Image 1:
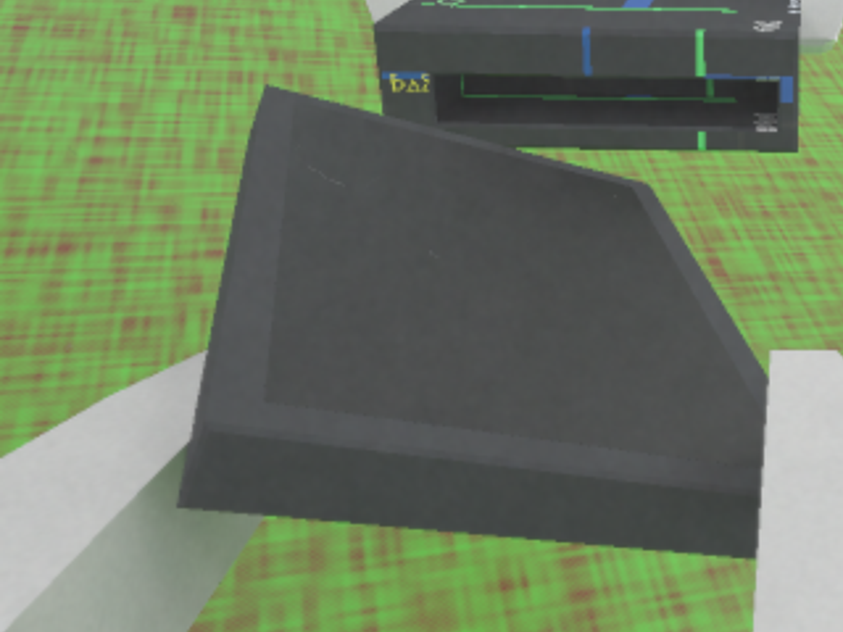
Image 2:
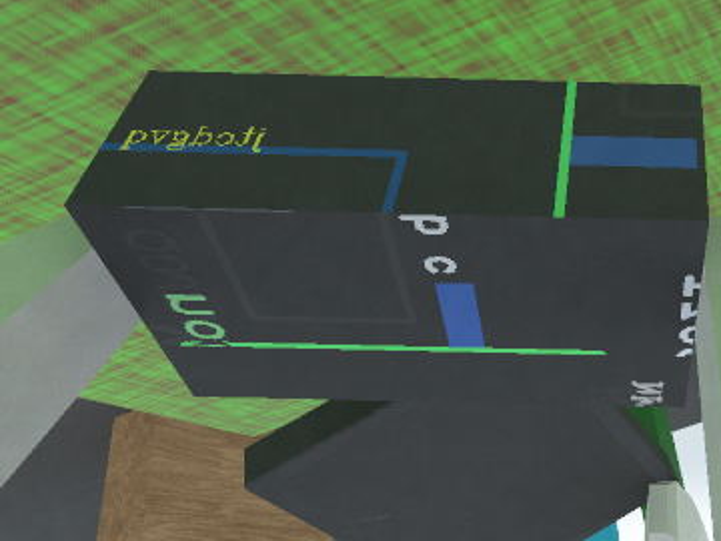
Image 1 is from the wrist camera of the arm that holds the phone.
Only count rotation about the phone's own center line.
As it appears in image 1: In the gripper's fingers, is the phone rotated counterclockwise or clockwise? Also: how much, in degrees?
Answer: clockwise, 23°

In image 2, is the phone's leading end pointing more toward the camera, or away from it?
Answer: toward
